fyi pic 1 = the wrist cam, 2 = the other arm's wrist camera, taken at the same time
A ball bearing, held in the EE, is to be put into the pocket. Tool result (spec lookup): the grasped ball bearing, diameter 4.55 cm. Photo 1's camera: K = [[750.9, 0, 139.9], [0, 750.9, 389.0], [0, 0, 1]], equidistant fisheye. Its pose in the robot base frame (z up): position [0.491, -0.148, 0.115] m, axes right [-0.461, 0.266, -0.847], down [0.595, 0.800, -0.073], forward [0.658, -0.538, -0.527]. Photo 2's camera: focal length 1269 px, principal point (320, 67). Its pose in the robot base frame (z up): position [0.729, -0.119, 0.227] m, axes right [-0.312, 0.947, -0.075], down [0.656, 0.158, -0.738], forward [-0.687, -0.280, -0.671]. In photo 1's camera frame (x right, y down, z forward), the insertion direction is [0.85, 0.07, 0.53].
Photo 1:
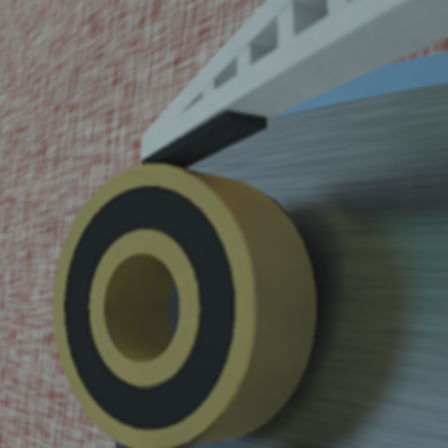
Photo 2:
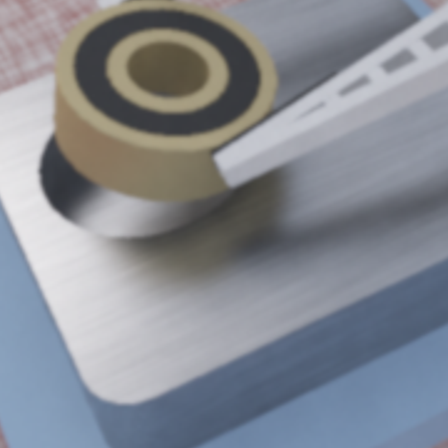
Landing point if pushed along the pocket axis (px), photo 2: (166, 145)
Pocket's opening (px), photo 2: (144, 154)
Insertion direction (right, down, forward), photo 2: [0.08, 0.74, 0.67]
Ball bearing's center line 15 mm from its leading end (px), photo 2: (168, 70)
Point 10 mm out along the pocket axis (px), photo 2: (137, 121)
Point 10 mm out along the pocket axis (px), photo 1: (175, 304)
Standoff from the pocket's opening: 7.4 mm

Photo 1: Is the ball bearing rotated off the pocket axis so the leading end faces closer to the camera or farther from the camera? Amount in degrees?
Farther, 13°

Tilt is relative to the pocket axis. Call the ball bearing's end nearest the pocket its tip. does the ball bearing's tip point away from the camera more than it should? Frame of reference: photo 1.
yes
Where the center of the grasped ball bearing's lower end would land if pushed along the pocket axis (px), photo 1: (237, 314)
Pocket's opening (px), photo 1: (220, 312)
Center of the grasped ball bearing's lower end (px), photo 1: (204, 308)

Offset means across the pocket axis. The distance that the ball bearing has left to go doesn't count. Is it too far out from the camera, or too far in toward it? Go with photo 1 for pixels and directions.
Too far in toward the camera, 5.1 mm.

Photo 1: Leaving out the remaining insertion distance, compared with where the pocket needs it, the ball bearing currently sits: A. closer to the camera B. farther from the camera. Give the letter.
A
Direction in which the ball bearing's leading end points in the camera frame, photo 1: [0.72, -0.07, 0.69]

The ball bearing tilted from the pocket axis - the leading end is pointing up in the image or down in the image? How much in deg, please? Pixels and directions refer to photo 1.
Up, 6°

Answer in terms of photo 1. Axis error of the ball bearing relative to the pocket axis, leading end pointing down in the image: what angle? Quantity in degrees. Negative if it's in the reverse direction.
-6
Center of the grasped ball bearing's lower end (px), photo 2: (161, 121)
